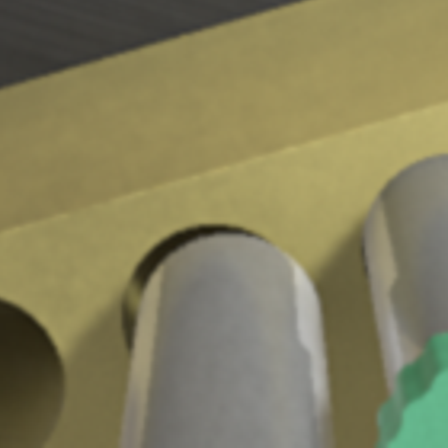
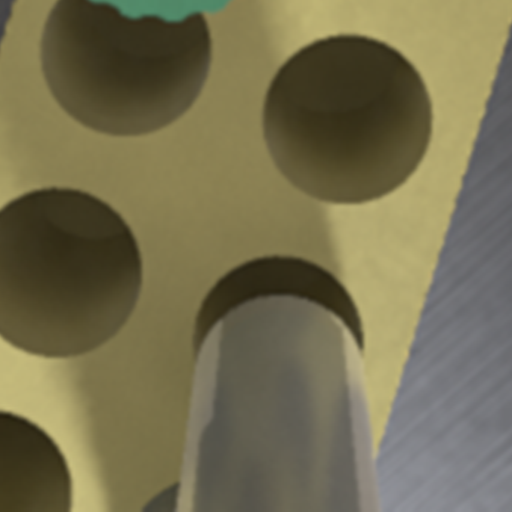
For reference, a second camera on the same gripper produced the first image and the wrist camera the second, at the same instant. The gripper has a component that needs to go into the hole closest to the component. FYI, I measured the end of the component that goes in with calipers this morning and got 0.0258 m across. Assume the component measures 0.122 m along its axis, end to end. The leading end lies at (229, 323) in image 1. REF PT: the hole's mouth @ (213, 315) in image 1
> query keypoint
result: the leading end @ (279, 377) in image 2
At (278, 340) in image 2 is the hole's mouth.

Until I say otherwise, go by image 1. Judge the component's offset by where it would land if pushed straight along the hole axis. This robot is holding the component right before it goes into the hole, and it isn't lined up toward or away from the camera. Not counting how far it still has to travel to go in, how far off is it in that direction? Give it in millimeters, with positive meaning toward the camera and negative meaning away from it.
+2 mm

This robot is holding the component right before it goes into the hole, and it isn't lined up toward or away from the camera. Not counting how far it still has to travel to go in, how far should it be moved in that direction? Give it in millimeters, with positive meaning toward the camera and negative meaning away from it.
-2 mm

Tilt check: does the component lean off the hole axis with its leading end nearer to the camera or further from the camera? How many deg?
0°

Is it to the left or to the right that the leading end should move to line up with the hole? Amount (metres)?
Left, 0.002 m

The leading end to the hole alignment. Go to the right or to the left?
Left
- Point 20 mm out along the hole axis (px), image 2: (279, 397)
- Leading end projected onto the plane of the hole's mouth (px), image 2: (279, 359)
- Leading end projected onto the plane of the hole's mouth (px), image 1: (230, 303)
